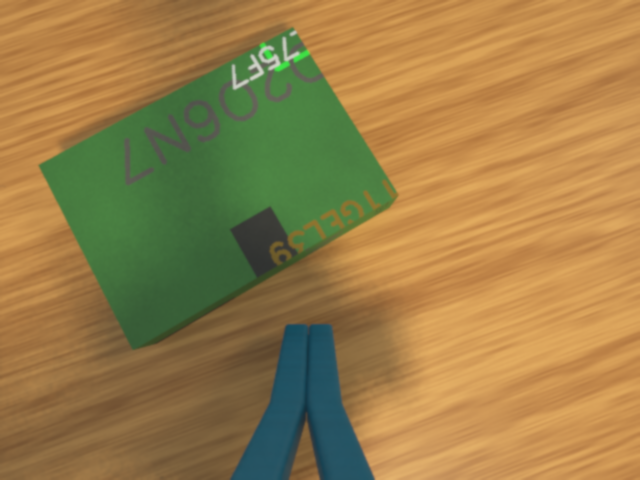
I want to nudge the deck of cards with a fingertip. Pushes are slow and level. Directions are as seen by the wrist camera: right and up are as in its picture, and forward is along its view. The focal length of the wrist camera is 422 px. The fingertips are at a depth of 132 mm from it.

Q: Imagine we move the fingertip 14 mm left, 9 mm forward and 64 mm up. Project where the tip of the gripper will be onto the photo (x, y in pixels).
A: [268, 138]

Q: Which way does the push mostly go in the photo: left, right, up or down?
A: up

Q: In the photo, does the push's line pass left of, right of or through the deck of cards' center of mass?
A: Right of it

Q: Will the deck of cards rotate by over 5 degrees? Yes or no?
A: Yes

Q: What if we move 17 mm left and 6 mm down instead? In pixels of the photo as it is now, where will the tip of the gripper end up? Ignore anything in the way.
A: [255, 353]

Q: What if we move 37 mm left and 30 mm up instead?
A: [189, 240]

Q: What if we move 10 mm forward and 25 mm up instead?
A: [309, 256]
